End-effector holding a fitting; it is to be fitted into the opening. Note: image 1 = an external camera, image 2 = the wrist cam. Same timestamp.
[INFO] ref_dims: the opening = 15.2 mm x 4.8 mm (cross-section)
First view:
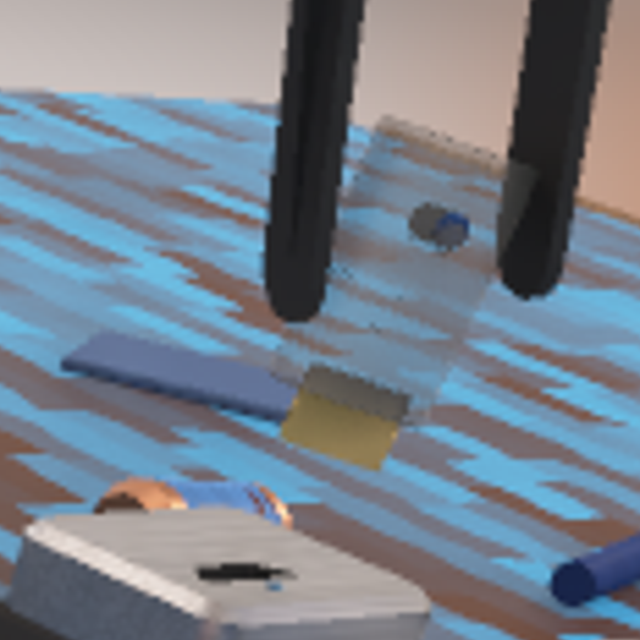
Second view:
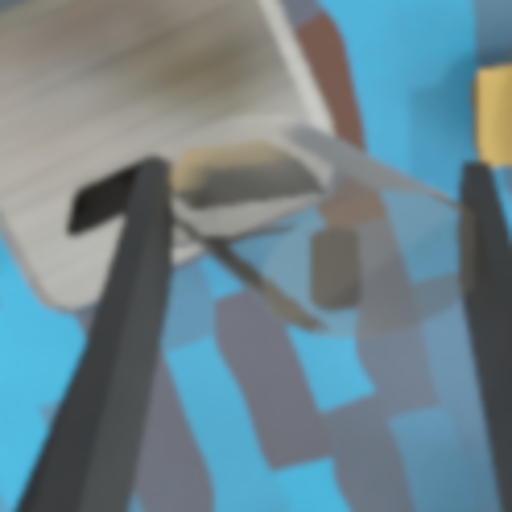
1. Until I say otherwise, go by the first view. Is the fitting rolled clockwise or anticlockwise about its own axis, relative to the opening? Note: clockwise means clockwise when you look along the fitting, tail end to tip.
clockwise
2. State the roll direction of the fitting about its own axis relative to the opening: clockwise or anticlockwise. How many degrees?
clockwise, 23 deg
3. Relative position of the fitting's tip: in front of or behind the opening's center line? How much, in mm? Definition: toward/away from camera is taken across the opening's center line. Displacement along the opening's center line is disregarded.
behind, 10.9 mm
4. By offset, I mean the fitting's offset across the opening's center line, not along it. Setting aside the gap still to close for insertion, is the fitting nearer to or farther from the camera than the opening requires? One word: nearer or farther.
farther
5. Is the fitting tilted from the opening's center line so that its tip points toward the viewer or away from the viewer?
toward
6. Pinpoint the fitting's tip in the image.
(321, 452)
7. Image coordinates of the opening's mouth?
(238, 572)
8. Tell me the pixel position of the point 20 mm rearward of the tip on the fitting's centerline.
(395, 288)
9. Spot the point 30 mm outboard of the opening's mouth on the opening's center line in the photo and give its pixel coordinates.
(311, 319)
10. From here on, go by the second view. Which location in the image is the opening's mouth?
(124, 191)
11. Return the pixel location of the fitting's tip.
(226, 161)
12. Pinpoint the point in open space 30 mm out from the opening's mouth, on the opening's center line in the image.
(149, 296)
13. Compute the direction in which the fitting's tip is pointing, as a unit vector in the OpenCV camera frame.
[-0.40, -0.27, 0.88]
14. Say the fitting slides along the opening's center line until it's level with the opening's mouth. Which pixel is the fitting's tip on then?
(209, 125)
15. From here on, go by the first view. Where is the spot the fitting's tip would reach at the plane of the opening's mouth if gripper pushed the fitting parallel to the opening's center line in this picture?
(290, 559)
